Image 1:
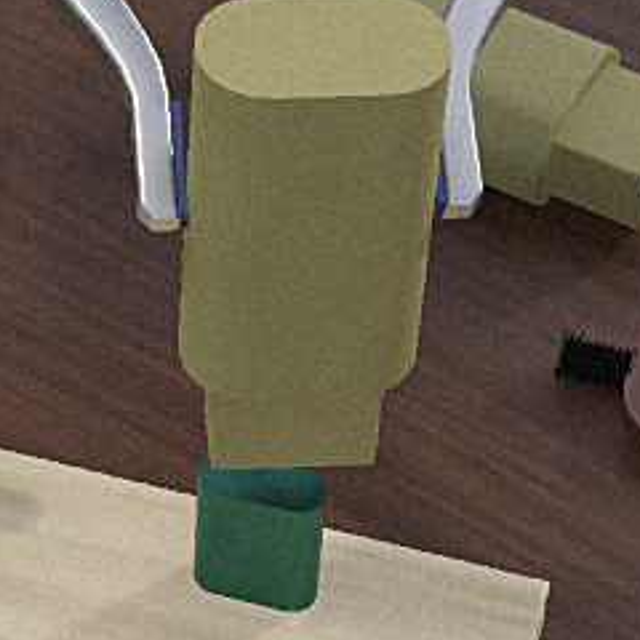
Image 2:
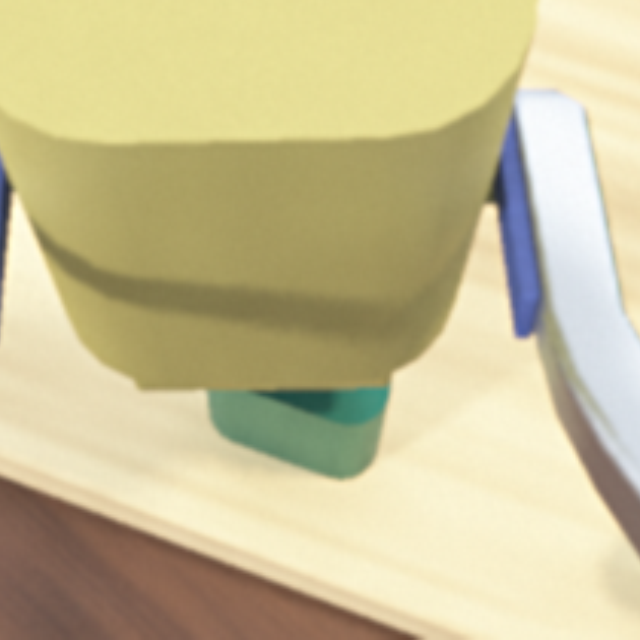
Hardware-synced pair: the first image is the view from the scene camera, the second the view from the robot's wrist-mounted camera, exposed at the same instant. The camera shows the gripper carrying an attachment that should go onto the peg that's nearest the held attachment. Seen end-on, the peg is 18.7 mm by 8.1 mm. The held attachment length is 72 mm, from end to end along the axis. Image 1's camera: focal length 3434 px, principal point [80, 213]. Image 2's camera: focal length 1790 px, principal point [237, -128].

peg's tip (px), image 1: [262, 481]
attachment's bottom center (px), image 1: [288, 436]
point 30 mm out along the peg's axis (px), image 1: [272, 340]
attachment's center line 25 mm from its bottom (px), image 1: [299, 310]
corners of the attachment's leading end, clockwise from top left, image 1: [203, 407], [364, 401], [375, 465], [211, 471]
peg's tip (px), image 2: [296, 363]
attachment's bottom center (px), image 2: [262, 321]
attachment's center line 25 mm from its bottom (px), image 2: [257, 235]
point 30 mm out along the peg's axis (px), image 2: [301, 258]
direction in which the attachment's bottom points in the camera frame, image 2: [0.03, 0.49, 0.87]
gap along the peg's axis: 10.7 mm
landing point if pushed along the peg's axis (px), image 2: [262, 355]
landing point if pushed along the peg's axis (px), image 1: [285, 485]

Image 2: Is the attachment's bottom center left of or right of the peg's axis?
left

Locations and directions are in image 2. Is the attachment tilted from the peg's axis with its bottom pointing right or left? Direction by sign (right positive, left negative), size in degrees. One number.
0.7

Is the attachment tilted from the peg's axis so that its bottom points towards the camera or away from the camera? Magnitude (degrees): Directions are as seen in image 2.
2.1 degrees away

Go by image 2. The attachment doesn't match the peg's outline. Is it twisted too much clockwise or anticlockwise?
anticlockwise

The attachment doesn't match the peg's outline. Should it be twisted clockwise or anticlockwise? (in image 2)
clockwise

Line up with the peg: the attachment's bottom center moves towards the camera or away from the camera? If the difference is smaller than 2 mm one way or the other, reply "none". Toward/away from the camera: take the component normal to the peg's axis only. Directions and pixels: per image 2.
none

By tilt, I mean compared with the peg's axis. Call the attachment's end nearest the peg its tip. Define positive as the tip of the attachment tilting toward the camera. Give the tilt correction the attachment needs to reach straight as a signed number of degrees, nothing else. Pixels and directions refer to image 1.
-2.1

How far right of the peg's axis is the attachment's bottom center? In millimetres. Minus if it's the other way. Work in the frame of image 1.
3.3

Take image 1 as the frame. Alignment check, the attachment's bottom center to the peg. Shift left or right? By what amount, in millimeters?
3.3 mm left
